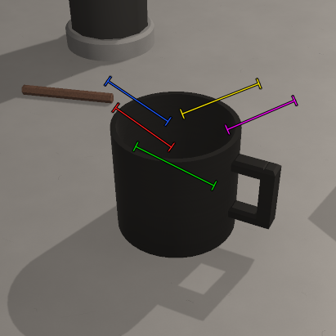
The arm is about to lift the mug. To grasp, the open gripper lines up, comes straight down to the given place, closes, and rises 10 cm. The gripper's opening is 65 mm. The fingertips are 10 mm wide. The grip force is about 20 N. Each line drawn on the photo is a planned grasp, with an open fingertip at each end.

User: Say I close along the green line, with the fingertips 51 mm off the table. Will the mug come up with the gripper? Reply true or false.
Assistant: false
